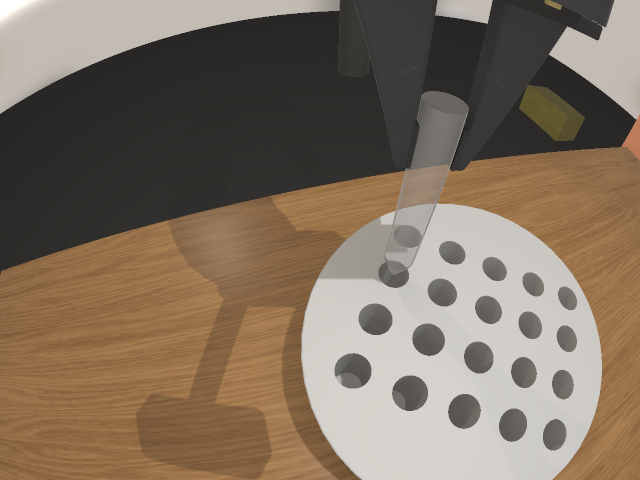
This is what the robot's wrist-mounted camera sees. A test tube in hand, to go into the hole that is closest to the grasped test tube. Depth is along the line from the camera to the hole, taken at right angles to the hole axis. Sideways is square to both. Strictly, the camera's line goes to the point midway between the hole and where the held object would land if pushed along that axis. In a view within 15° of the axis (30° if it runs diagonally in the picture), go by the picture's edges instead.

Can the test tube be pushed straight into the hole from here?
Yes. It's lined up and straight, so slide it straight in.
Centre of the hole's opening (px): [393, 273]
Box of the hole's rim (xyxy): [378, 260, 409, 287]
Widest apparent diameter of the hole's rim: 31 px
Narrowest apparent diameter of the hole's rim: 26 px
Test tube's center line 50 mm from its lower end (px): [412, 218]
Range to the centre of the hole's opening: 19.6 cm
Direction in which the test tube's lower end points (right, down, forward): [0.00, 0.60, 0.80]
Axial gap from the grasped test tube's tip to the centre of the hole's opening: 3.9 mm
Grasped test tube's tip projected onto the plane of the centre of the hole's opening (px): [393, 274]
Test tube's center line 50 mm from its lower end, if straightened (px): [412, 218]
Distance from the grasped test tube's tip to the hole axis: 0.8 mm
